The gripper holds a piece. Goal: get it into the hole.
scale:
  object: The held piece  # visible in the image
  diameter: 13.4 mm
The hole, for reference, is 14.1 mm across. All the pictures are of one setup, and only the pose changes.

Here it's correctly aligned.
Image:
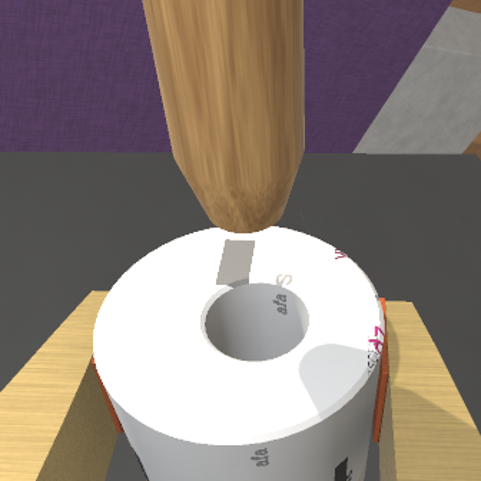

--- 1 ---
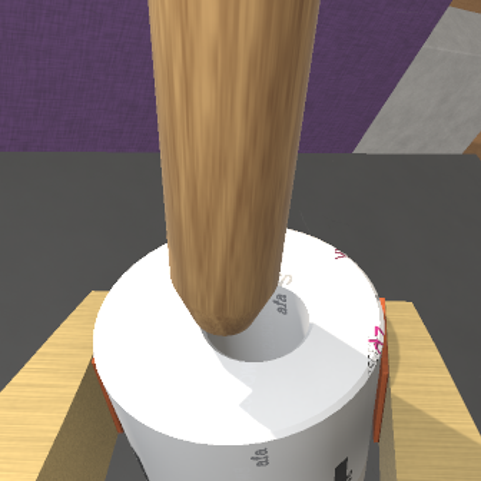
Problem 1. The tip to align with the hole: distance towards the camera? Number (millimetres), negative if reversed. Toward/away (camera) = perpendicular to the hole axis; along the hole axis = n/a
1.3
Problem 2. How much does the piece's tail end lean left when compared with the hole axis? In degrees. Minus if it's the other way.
-6.8
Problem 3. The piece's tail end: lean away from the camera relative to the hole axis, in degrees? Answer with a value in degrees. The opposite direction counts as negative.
-6.8
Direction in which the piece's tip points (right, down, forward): [-0.15, 0.55, 0.82]

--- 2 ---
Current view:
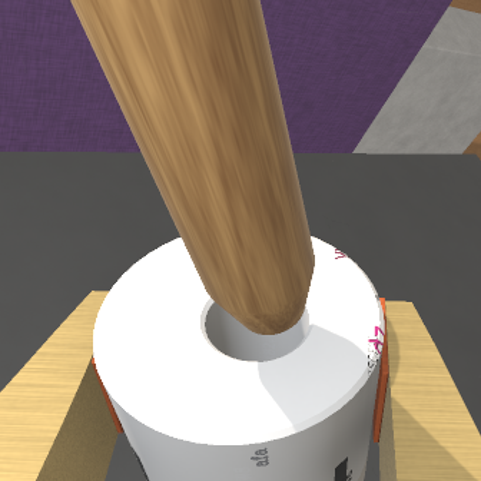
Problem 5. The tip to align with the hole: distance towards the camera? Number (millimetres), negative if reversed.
-2.3
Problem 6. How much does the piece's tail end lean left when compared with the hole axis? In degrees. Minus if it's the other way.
8.9
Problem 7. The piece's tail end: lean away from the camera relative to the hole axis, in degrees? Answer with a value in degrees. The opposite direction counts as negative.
-4.8
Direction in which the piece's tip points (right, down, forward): [0.13, 0.54, 0.83]
